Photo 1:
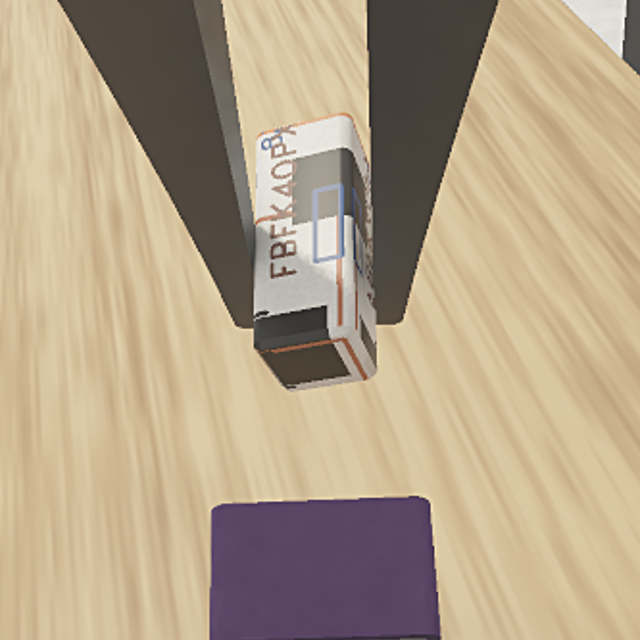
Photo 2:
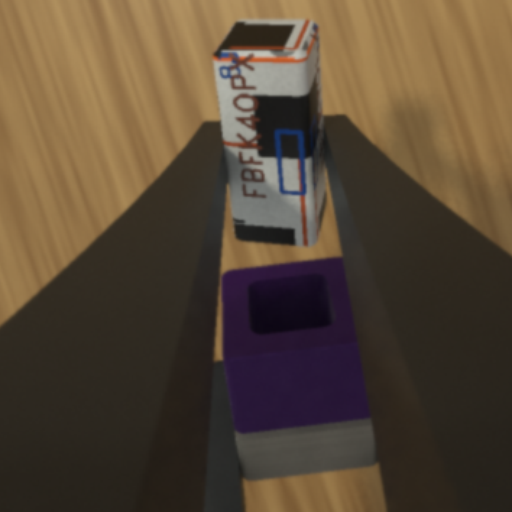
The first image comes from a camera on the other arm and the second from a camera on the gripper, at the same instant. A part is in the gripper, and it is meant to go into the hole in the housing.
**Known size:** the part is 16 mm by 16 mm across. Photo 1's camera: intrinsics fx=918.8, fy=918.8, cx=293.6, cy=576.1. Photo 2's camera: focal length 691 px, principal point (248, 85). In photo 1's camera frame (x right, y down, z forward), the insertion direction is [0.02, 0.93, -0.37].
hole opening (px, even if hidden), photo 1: (321, 543)
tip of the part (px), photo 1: (316, 365)
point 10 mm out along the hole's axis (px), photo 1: (319, 484)
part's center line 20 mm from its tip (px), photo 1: (316, 253)
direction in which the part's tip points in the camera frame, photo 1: [0.00, 0.96, -0.28]
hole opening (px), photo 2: (289, 302)
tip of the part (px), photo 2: (282, 221)
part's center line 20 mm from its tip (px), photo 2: (275, 133)
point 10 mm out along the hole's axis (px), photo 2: (285, 264)
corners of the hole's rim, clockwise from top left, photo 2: (246, 281), (325, 272), (337, 325), (249, 336)
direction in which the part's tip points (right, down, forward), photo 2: [0.09, 0.90, 0.43]
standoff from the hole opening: 26.1 mm
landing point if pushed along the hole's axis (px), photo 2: (294, 328)
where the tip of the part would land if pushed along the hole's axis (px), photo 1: (322, 518)
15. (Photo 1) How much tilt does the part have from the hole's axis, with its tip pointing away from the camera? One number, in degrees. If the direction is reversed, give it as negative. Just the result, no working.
+5
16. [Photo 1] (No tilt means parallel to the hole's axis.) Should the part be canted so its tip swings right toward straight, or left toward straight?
Right
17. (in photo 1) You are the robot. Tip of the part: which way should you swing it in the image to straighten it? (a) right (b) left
a
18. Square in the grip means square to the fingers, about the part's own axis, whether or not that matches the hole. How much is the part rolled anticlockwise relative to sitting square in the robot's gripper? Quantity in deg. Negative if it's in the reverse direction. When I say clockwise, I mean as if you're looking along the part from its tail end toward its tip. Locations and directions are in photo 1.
-13
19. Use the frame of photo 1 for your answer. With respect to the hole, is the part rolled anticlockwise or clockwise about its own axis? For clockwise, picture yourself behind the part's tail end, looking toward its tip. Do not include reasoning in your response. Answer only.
clockwise
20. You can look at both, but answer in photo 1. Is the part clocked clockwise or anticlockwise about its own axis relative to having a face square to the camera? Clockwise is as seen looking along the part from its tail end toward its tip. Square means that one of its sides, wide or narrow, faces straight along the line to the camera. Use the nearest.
clockwise
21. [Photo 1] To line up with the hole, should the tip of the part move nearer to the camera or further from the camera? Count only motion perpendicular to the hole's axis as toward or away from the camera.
further
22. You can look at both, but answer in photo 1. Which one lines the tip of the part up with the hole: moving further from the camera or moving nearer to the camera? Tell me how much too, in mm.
8.6 mm further
